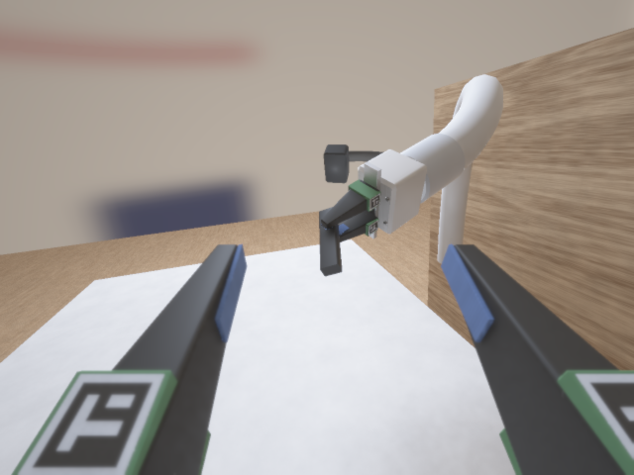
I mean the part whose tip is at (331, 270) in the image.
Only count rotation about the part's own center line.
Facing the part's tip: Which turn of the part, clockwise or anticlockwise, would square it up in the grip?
Clockwise

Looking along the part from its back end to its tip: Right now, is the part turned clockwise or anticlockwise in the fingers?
Clockwise

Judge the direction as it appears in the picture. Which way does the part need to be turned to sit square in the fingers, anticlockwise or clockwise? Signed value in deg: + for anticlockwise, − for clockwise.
-18
